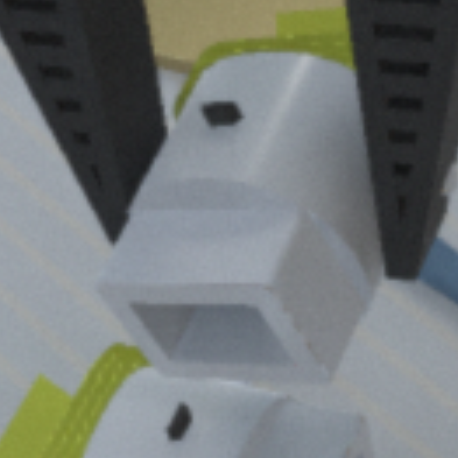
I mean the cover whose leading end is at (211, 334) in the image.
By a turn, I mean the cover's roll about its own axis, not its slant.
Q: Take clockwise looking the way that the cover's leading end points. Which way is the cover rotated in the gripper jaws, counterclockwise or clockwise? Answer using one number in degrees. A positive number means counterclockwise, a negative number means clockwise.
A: -15

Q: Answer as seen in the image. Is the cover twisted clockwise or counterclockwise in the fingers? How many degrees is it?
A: counterclockwise, 15°

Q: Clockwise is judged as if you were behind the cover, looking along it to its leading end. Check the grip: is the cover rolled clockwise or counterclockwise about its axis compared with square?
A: clockwise

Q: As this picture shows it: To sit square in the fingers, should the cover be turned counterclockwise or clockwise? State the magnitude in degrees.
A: clockwise, 15°
